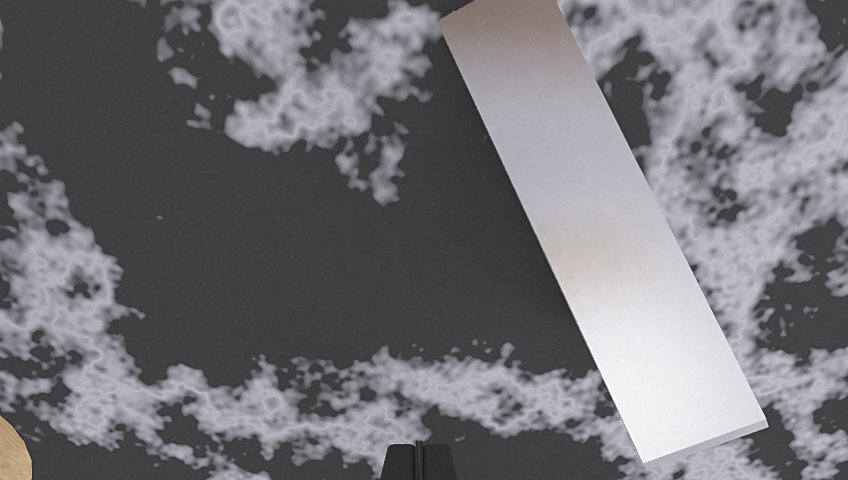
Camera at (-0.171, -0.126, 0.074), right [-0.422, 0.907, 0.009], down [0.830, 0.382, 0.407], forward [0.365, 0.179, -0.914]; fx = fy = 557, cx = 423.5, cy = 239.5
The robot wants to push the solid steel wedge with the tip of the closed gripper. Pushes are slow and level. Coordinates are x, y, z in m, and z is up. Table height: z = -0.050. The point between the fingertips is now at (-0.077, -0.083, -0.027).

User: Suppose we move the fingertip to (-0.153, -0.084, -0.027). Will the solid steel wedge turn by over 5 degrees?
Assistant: Yes.
